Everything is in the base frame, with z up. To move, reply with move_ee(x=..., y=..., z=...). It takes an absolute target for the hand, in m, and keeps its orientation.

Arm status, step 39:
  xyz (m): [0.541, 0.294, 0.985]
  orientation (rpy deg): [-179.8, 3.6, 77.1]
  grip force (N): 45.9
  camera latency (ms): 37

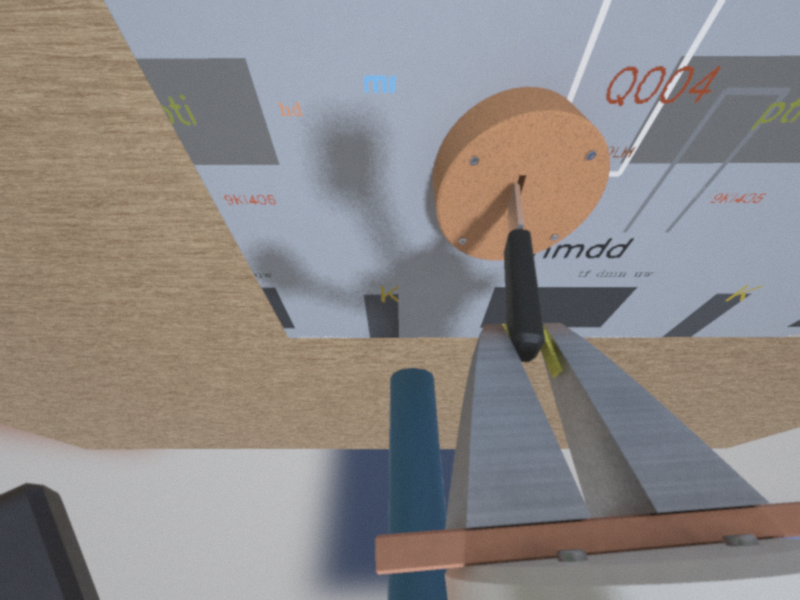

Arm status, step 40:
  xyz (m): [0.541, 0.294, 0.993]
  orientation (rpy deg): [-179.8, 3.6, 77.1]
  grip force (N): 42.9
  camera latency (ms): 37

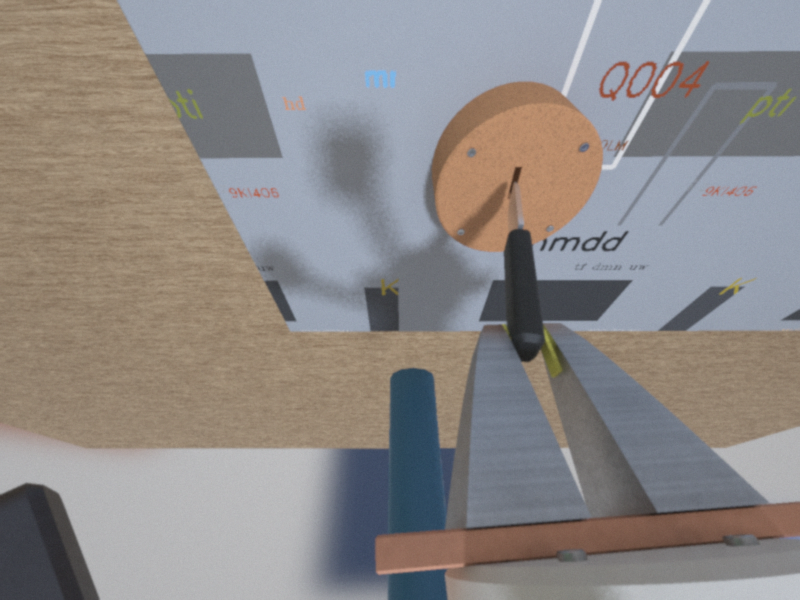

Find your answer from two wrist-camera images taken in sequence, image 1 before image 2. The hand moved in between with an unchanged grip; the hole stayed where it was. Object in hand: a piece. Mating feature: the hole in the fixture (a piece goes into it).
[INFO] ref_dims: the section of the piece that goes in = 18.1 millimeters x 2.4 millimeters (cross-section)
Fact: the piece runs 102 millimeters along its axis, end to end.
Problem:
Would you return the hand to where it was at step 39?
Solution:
move_ee(x=0.541, y=0.294, z=0.985)

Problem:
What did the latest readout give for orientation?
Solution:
[-179.8, 3.6, 77.1]
